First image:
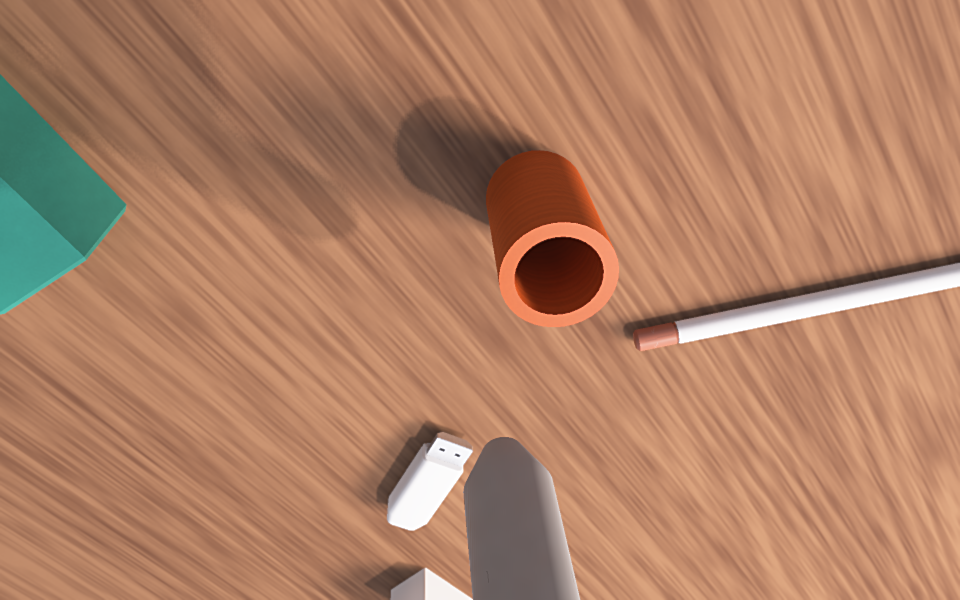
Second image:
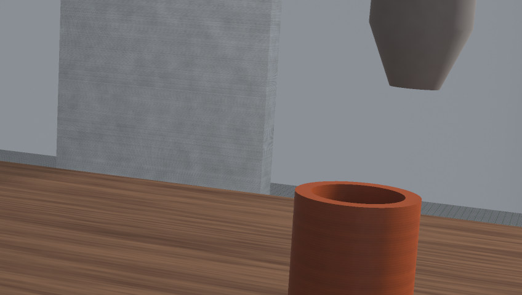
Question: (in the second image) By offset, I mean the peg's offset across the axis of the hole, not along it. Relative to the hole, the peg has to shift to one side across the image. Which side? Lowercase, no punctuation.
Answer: left

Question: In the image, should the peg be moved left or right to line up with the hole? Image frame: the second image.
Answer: Left

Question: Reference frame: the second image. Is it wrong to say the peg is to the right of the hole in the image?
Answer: No

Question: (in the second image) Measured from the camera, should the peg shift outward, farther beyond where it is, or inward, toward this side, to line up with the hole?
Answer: Outward
